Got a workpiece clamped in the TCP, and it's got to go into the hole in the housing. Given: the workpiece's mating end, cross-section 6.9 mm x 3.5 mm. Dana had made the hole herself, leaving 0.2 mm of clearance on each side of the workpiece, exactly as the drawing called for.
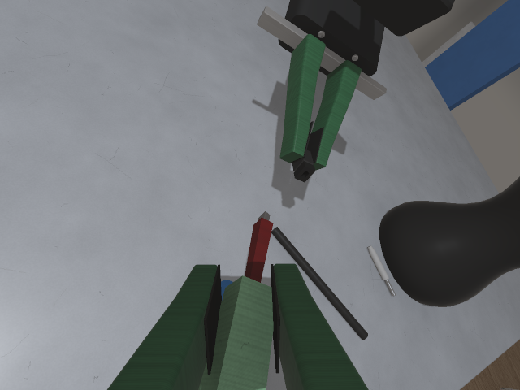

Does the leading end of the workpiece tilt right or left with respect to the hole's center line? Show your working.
Leading end at (264, 215)
50 mm back along its center line: (243, 327)
If it were straight, that would be at (269, 328)
The difference has a component of 25.7 px left
At about 2.83 px/mm, that's 25.7 / 2.83 = 9.1 mm
Its rear end leans asin(9.1 / 50) = 10° that way, so its leading end points right
=> Right
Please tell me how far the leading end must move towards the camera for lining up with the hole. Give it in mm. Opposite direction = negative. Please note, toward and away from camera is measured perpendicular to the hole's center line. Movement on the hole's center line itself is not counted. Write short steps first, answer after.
Leading end at (264, 215), hole at (305, 174)
Gap along the axis ≈ 53.7 mm
Pushed straight in, it lands at (262, 149)
Its miss has a component of 30.9 px closer to the camera
Scale that way ≈ 1.17 px/mm
Offset = 30.9 / 1.17 = 26.4 mm
=> -26.4
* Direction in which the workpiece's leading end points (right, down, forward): [0.16, -0.73, 0.67]
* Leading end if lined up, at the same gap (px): (318, 240)
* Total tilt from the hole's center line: 10 deg
